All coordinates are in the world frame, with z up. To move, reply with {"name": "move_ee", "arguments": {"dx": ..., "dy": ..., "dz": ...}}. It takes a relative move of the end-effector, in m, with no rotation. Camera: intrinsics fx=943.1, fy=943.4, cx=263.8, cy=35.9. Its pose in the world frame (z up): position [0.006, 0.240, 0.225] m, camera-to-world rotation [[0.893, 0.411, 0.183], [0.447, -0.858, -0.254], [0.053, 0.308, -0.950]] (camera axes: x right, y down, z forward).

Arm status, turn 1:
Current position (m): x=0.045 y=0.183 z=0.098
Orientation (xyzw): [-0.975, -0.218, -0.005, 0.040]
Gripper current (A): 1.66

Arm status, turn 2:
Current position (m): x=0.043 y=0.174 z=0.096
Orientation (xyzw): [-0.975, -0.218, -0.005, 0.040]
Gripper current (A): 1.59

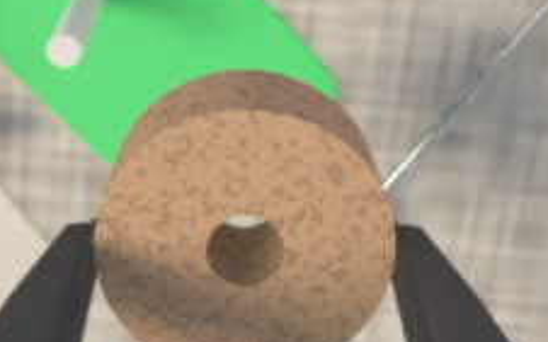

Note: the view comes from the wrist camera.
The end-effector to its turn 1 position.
{"name": "move_ee", "arguments": {"dx": 0.002, "dy": 0.009, "dz": 0.002}}
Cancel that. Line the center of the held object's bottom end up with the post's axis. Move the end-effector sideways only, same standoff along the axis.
{"name": "move_ee", "arguments": {"dx": -0.037, "dy": -0.002, "dz": 0.000}}
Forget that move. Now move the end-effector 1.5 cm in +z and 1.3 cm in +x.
{"name": "move_ee", "arguments": {"dx": 0.013, "dy": 0.000, "dz": 0.015}}
